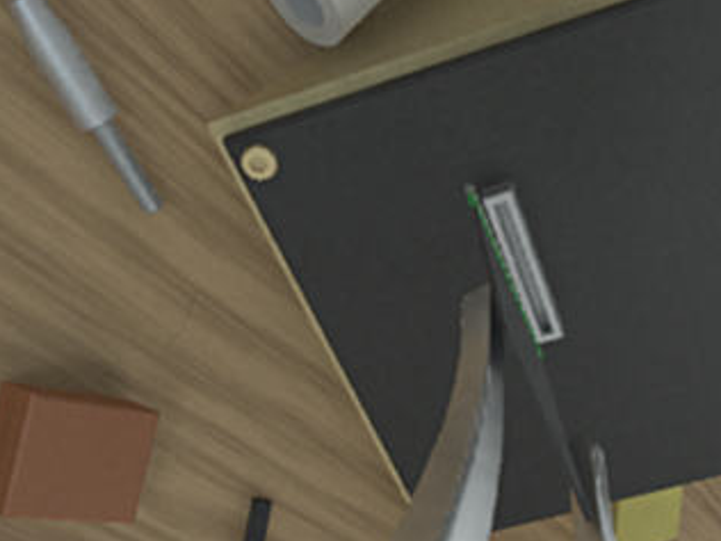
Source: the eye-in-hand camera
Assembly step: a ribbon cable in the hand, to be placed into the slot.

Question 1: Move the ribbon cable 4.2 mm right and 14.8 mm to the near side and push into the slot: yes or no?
No. That move goes the wrong way. Tilt the ribbon cable's rear end 6 deg left and 7 deg to the far side, pivoting on its leading end. Twist it 3 deg clockwise, as seen from its rear end. Move the ribbon cable 4.2 mm right and 14.8 mm to the far side. Then slide it straight in.

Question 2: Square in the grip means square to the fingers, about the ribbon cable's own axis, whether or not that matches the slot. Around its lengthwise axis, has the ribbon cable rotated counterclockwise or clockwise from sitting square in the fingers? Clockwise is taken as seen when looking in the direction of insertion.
Clockwise
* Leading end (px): (501, 263)
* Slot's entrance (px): (524, 272)
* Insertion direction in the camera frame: [-0.01, -0.58, 0.82]
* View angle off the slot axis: 30 deg
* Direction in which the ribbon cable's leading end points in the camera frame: [-0.12, -0.47, 0.87]
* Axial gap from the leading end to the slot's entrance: 22.6 mm
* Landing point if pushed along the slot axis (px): (501, 204)
